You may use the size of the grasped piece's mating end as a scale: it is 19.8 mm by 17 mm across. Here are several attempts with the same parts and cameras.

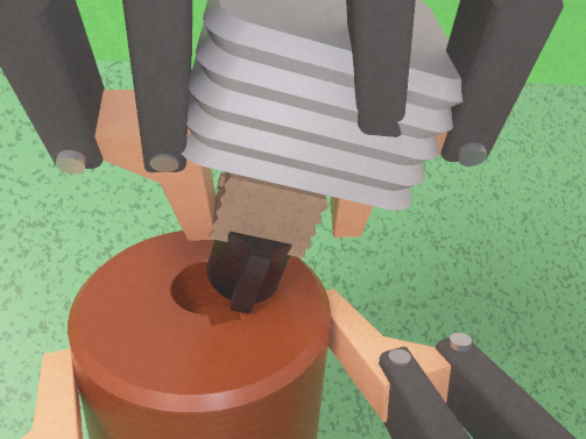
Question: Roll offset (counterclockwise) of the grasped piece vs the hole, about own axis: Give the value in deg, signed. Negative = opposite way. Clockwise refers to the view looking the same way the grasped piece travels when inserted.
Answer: -20

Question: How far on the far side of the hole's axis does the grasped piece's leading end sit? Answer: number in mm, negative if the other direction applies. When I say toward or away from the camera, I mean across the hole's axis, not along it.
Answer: 0.0

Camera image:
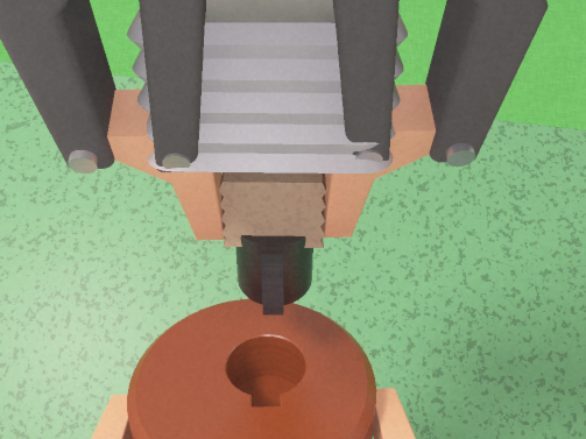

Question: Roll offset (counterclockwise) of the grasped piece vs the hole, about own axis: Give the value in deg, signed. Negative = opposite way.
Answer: -3

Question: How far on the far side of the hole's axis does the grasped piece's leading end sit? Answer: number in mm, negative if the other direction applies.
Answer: 5.2

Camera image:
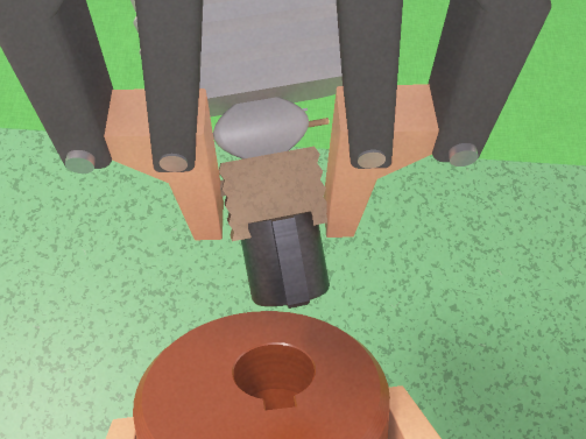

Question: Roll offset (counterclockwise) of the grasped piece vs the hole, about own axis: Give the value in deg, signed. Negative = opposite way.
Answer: 2

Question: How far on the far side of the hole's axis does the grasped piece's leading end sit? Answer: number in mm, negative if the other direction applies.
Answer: -3.1
